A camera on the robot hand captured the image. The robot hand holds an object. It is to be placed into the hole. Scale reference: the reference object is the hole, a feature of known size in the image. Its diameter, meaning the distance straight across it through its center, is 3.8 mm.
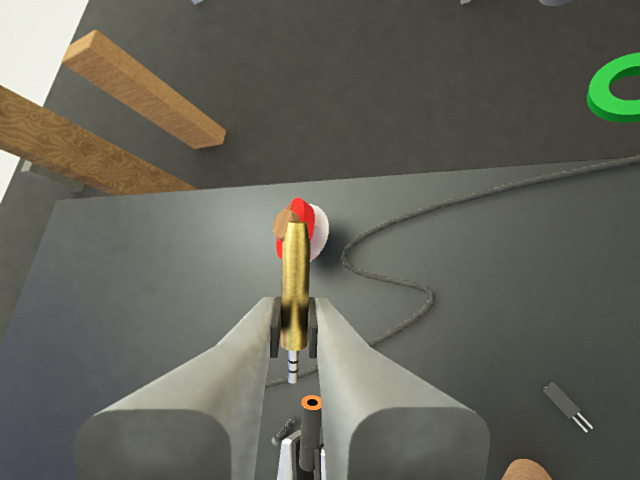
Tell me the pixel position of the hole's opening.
(312, 402)
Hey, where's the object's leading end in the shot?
(292, 381)
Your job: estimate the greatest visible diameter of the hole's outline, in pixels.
11
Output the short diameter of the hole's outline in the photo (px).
7
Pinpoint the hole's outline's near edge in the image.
(312, 406)
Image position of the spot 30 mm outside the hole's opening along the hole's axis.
(317, 319)
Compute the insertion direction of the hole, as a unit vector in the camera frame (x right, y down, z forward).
[-0.06, 0.98, 0.17]
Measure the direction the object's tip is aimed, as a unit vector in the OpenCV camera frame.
[-0.04, 0.98, 0.18]
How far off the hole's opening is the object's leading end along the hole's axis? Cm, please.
0.56 cm
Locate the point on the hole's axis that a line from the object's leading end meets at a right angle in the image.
(313, 387)
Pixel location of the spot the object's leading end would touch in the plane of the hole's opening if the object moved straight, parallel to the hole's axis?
(292, 396)
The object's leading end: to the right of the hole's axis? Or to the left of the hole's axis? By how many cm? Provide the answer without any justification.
0.71 cm left
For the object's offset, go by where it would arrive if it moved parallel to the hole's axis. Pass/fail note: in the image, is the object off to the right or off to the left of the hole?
Off to the left
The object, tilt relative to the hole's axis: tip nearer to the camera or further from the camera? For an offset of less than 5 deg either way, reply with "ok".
ok
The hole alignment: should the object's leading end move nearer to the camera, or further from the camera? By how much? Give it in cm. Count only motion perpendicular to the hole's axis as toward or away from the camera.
0.28 cm nearer
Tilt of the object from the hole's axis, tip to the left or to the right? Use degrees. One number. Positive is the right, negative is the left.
1
